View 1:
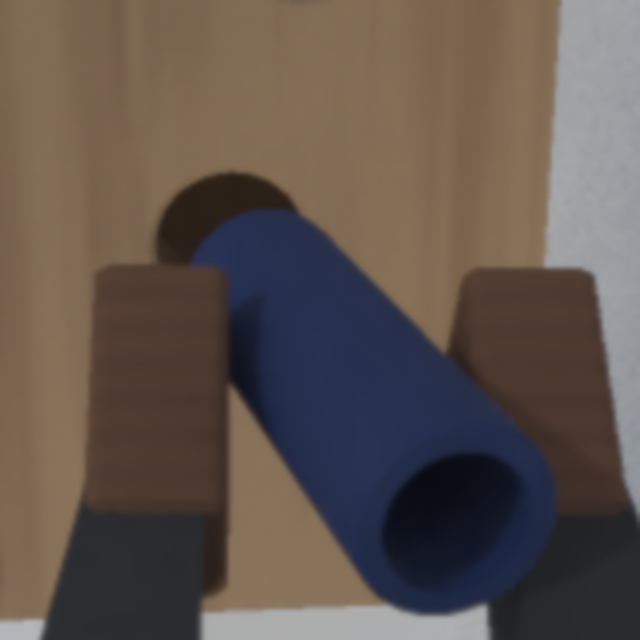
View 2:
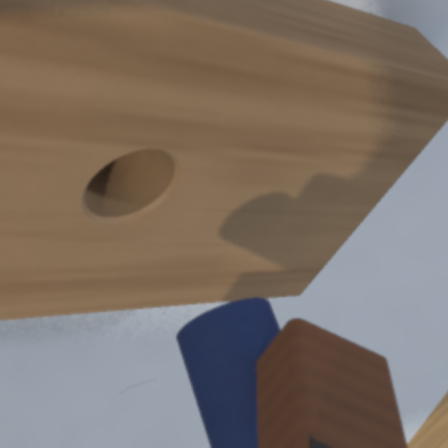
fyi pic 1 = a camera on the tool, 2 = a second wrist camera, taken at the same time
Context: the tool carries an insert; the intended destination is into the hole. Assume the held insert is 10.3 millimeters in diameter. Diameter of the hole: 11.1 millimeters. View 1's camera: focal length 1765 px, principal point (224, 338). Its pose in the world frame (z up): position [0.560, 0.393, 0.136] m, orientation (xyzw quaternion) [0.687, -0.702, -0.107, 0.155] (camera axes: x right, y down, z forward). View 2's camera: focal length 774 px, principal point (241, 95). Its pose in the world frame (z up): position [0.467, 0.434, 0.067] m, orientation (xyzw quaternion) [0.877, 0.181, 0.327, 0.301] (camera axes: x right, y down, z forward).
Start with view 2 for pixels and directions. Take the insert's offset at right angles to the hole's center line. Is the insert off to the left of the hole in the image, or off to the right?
It's off to the right.
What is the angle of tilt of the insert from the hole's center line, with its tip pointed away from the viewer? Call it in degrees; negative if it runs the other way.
-7
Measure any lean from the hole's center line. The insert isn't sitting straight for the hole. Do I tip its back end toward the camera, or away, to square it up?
Toward
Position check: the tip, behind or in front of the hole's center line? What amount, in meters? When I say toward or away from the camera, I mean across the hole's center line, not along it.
behind, 0.0029 m
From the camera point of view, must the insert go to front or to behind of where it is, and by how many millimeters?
To front, 2.9 mm
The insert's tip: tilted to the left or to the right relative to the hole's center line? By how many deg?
right, 9°
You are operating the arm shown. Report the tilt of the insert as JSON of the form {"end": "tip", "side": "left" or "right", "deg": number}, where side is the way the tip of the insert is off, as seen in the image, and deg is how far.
{"end": "tip", "side": "right", "deg": 9}
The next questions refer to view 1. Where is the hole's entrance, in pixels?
(231, 246)
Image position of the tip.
(263, 287)
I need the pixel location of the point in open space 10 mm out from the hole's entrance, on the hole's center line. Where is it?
(242, 293)
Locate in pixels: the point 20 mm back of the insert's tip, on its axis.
(371, 418)
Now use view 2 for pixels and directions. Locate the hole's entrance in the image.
(132, 187)
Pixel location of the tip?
(223, 321)
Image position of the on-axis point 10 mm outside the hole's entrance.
(167, 254)
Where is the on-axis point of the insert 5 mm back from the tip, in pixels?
(240, 368)
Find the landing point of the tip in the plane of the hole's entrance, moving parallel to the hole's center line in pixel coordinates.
(153, 192)
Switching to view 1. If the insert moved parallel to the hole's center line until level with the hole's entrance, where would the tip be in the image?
(240, 201)
